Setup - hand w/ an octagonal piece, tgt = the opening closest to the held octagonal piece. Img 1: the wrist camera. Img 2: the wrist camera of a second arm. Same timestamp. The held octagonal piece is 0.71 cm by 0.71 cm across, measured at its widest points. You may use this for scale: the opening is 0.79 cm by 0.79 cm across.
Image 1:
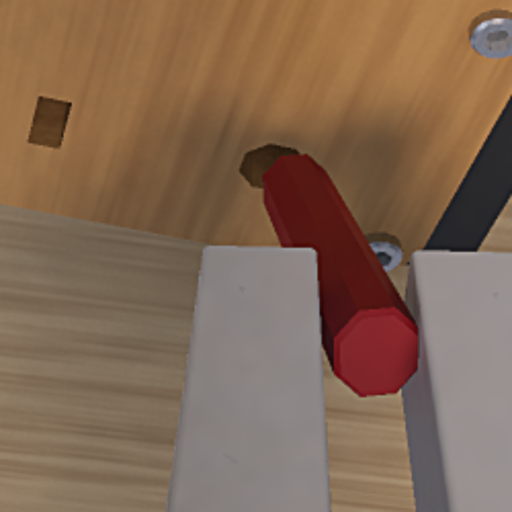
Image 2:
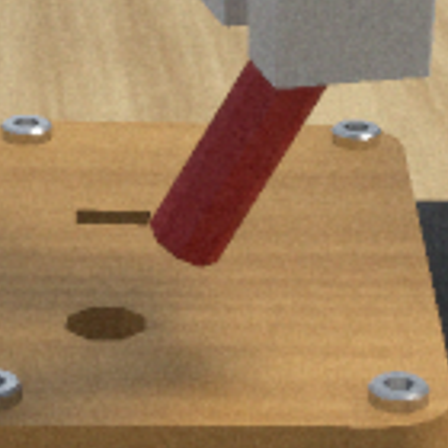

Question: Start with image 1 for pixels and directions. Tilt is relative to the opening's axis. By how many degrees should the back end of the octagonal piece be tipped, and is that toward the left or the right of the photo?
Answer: 10°, toward the left.

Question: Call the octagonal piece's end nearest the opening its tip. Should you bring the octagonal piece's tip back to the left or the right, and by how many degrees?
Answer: The right, 10°

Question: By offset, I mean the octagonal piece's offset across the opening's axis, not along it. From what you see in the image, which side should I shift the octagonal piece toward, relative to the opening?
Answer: The left

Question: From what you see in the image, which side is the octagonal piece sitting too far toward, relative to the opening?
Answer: The right

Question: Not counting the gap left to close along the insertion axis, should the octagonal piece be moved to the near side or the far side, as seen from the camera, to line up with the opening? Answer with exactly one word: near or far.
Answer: far

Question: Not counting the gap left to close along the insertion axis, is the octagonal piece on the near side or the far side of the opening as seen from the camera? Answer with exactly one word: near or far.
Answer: near

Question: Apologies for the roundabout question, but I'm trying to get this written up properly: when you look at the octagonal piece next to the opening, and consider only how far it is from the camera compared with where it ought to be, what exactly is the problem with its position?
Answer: It's too close to the camera

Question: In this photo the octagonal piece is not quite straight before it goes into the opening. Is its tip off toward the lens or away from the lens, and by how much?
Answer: Away from the lens, 28°
